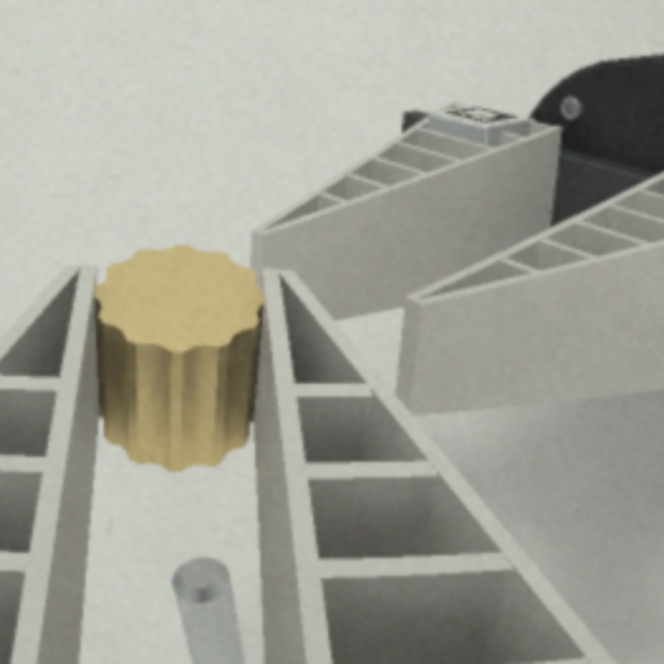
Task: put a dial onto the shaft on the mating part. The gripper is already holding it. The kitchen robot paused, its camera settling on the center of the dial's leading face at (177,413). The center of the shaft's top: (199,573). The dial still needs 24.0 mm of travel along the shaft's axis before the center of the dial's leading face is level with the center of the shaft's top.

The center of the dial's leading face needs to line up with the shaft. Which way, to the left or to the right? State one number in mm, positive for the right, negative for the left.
-1.1
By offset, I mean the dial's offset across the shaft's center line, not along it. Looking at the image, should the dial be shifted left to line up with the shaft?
Yes
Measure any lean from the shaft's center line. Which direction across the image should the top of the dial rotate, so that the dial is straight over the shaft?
Left
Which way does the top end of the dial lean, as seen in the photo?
Right
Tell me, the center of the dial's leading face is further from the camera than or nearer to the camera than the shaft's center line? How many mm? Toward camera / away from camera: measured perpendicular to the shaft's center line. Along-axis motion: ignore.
Further, 4.6 mm
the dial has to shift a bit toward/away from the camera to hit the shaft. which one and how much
toward, 4.6 mm
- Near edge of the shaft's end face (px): (202,587)
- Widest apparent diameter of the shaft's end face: 37 px
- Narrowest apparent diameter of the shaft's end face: 29 px
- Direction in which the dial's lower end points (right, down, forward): [-0.03, 0.86, 0.50]
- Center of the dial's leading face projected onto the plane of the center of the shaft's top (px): (202,543)
